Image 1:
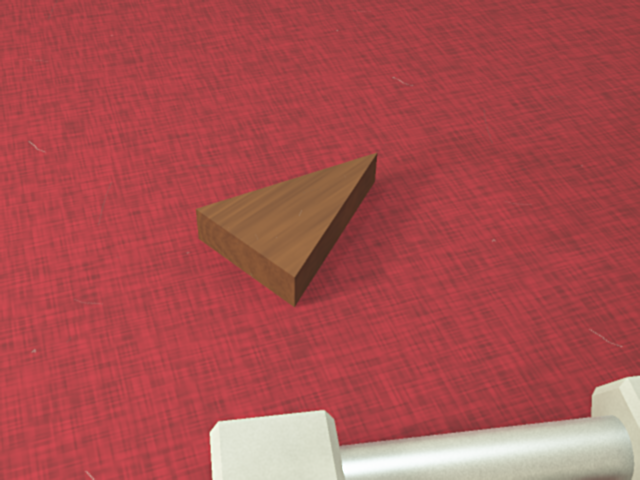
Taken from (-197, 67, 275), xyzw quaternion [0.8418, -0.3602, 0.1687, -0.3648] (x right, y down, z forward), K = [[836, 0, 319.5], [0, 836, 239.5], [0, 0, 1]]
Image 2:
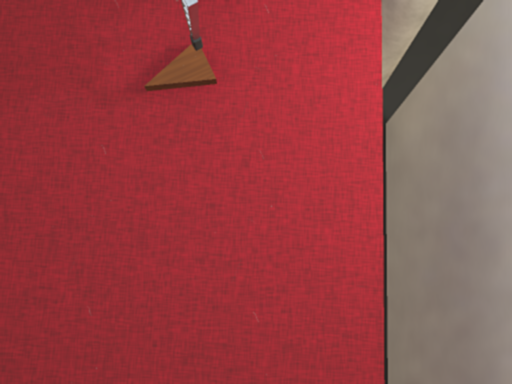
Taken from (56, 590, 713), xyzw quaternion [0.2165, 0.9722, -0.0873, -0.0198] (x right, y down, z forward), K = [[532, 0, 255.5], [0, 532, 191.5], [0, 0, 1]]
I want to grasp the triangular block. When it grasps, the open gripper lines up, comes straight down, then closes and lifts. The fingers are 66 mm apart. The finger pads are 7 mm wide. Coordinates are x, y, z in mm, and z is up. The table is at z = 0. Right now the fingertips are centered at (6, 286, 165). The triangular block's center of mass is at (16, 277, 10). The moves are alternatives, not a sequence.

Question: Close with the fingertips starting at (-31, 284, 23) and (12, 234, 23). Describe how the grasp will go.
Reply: The fingers miss it, and close on air.

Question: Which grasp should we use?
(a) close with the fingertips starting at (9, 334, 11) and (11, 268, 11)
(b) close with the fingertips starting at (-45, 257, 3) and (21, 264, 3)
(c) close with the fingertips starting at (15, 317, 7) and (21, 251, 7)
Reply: (c)

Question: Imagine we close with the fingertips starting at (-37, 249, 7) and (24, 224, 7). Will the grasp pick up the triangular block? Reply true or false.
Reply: false
